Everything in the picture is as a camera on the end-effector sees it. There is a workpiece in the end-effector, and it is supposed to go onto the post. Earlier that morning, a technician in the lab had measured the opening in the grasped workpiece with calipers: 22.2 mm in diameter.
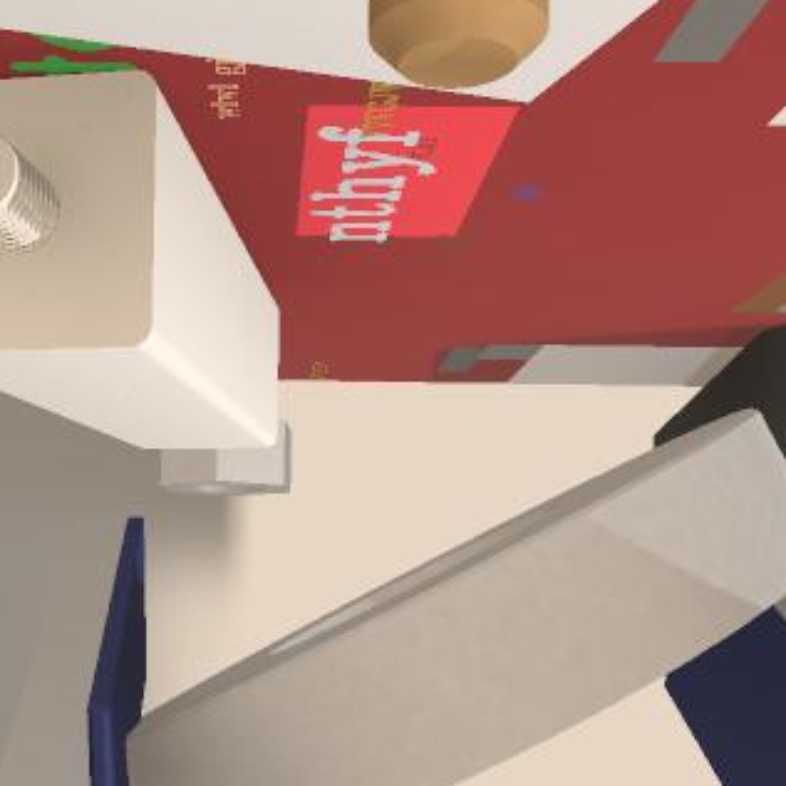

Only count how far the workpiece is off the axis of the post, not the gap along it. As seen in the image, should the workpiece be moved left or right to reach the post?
Right

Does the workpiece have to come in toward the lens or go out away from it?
in

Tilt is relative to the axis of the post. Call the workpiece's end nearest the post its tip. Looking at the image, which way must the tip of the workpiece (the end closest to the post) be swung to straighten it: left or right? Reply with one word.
right

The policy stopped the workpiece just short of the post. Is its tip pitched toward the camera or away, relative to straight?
Its tip is pitched toward the camera.

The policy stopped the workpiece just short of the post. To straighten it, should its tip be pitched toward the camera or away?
Its tip should be pitched away from the camera.

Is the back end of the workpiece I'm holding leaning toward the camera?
No.
